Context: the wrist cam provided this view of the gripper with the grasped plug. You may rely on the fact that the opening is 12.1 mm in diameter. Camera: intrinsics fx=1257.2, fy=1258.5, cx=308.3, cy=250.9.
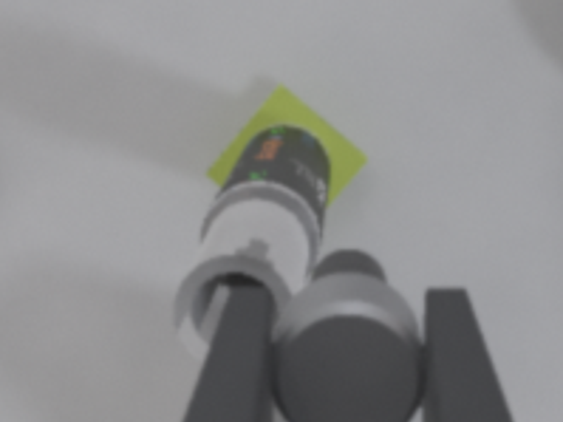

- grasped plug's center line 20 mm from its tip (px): (348, 333)
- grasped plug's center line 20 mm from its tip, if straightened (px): (345, 335)
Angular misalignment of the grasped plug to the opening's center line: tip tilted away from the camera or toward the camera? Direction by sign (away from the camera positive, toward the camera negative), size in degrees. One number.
1
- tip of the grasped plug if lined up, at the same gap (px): (225, 340)
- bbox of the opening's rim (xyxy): [191, 271, 278, 355]
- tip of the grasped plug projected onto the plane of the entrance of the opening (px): (349, 263)
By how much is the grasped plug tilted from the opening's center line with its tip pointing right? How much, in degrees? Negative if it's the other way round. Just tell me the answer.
-1
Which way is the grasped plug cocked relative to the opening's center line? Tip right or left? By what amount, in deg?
left, 1°
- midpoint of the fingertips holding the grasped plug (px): (347, 344)
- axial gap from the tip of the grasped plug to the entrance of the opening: 11.5 mm
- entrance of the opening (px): (234, 313)
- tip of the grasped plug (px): (348, 286)
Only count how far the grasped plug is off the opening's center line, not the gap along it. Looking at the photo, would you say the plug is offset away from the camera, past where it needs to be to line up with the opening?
No
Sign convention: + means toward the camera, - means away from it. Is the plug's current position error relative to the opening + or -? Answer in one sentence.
The error is +.
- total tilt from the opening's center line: 1°
